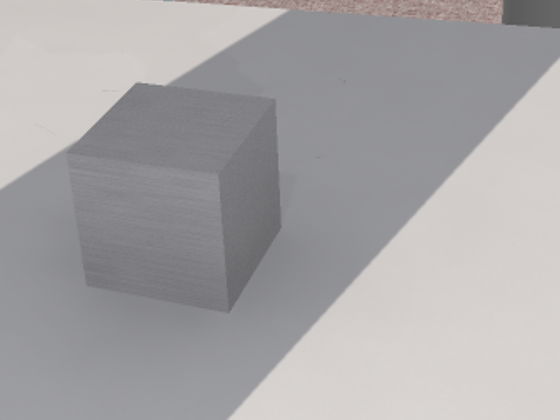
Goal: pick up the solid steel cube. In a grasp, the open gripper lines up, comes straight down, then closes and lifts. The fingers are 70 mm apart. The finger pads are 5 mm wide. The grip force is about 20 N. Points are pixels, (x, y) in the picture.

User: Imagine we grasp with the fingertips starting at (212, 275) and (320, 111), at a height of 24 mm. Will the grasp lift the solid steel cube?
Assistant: No.
